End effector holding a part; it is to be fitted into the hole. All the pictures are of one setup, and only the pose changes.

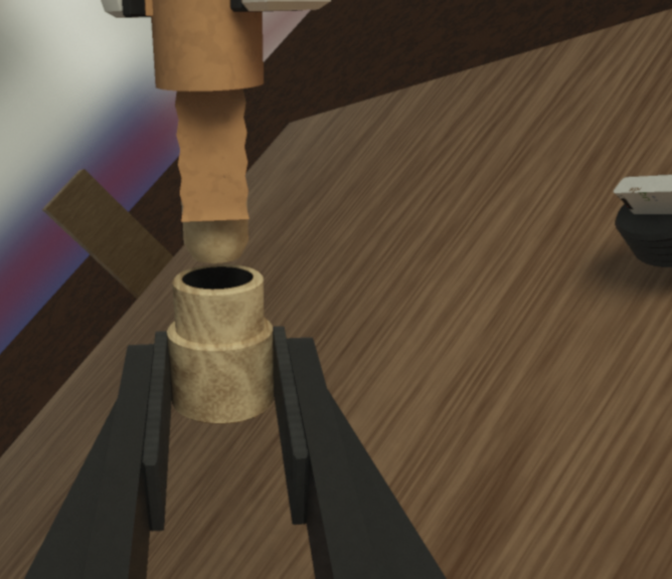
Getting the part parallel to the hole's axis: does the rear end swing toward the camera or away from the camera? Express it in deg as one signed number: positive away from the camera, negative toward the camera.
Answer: 0
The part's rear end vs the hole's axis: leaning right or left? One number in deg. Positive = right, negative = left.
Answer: 0
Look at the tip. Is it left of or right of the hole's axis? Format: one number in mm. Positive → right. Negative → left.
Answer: 0
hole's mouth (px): (217,277)
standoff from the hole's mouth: 4 mm

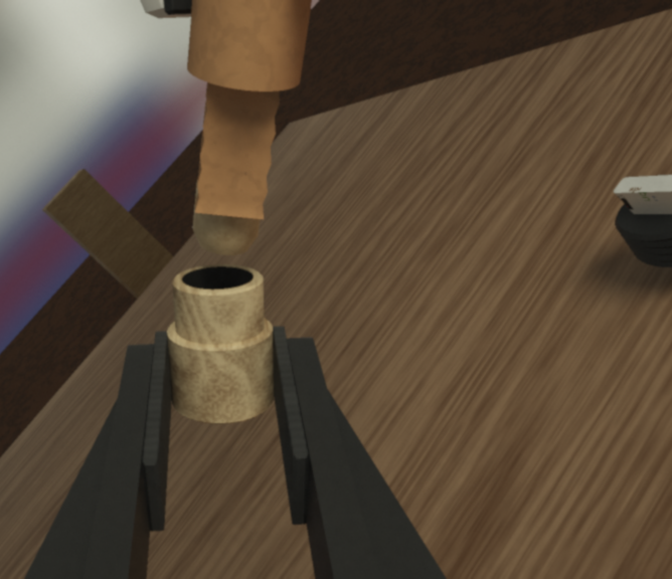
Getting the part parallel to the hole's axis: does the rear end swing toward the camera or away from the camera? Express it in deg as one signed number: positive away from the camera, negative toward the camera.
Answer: 7
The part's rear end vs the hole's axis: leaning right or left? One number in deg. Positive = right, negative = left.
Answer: 8
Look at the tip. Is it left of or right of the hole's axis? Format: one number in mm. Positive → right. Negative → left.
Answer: 1
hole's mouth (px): (217,277)
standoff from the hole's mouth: 6 mm

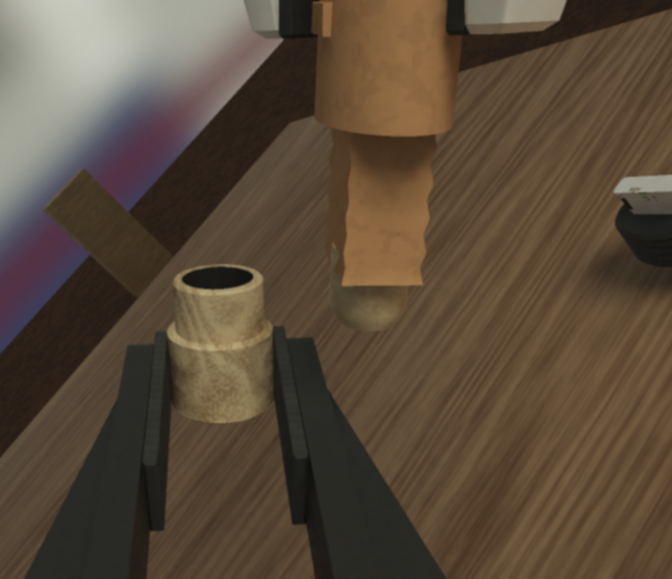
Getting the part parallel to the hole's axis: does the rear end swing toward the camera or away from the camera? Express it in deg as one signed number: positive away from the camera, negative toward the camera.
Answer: 2
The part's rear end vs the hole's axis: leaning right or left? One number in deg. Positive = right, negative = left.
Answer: 2
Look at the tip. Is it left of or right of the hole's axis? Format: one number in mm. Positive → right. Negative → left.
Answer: 24
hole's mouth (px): (217,277)
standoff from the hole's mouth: 0 mm

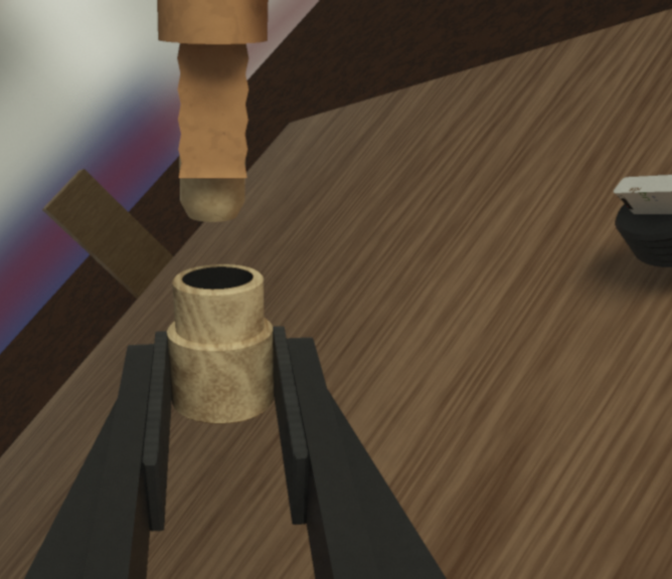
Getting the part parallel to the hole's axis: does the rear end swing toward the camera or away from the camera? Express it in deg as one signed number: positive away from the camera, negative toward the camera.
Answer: 2
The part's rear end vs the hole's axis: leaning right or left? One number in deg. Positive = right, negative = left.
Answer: 2
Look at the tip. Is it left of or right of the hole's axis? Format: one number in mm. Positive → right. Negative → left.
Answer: 0
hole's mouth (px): (217,277)
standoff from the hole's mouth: 11 mm

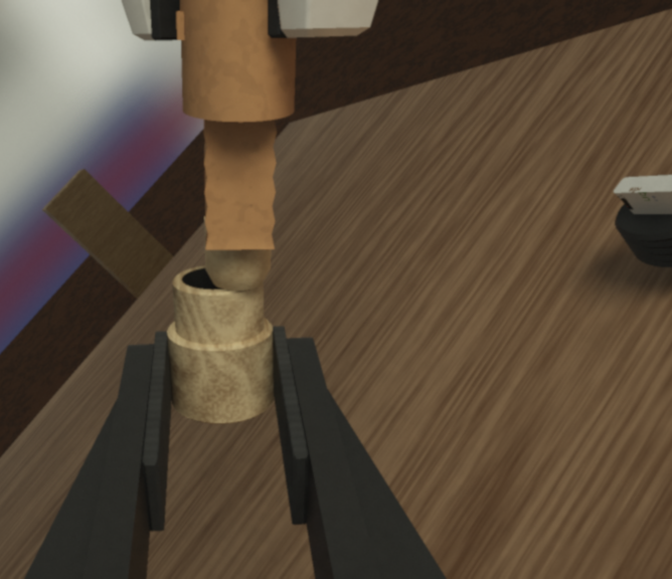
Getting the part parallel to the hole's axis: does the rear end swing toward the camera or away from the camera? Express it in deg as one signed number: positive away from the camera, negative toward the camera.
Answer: 2
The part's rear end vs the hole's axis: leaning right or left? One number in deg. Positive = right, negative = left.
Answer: 2
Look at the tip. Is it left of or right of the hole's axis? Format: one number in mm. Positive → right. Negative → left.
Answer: 3
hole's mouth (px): (217,277)
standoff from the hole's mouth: 0 mm

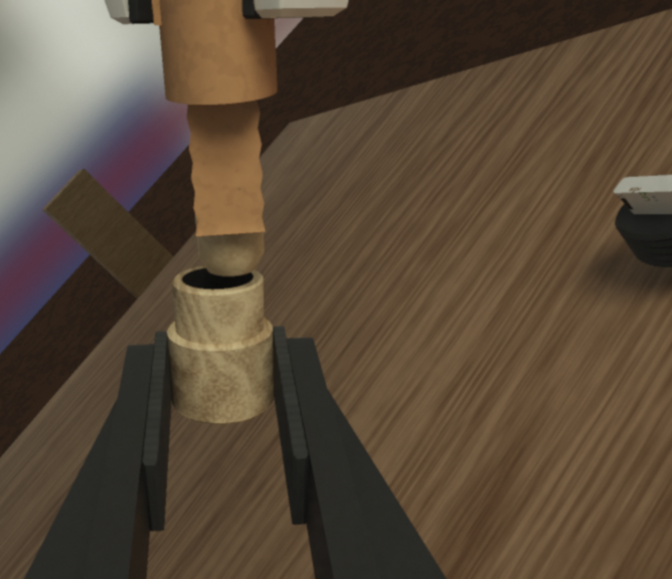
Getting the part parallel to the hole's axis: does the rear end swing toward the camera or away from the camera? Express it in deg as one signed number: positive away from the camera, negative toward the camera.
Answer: 2
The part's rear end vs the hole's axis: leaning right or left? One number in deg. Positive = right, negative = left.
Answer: -2
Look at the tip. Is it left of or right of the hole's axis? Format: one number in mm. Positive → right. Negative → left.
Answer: 3
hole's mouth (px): (217,277)
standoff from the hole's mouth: 3 mm

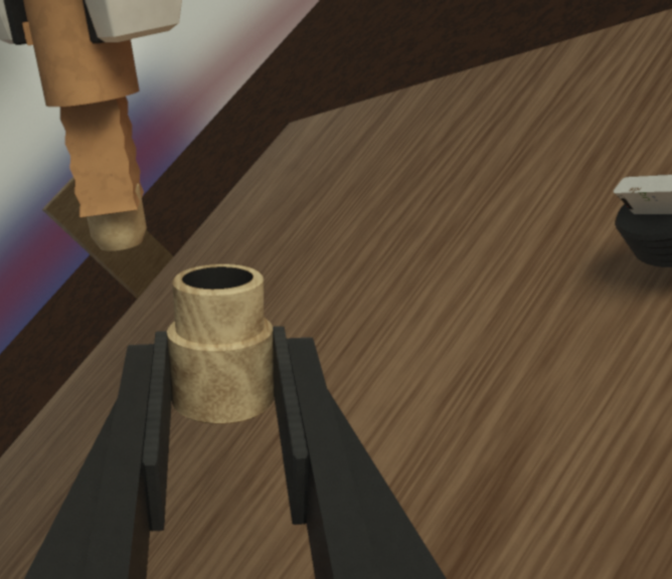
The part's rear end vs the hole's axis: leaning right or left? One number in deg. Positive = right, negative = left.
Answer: -6
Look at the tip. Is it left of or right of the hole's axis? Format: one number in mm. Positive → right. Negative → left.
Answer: -18
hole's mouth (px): (217,277)
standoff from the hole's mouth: 1 mm

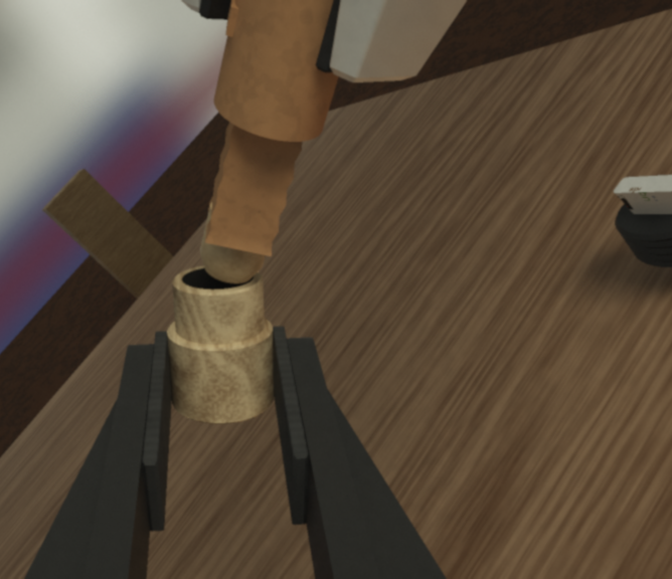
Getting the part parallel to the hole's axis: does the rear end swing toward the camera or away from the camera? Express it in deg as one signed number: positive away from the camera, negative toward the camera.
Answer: 11
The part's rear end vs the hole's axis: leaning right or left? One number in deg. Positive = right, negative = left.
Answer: 14
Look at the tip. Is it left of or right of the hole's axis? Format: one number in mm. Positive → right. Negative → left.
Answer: 2
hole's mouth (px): (217,277)
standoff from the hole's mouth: 1 mm
